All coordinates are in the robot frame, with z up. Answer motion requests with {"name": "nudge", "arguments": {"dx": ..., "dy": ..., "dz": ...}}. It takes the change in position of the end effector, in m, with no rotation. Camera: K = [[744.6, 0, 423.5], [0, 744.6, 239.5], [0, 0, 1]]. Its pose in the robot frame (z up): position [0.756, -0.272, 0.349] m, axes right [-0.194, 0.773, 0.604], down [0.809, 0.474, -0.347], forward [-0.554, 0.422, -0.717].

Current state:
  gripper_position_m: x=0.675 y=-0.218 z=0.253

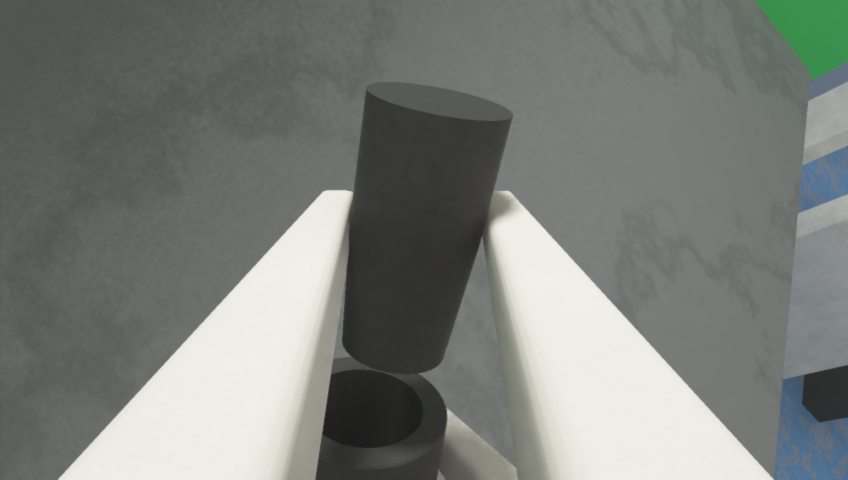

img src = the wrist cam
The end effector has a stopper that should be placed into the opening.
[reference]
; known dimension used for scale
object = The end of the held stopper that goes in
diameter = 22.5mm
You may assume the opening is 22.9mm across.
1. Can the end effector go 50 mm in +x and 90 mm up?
{"name": "nudge", "arguments": {"dx": 0.050, "dy": 0.000, "dz": 0.090}}
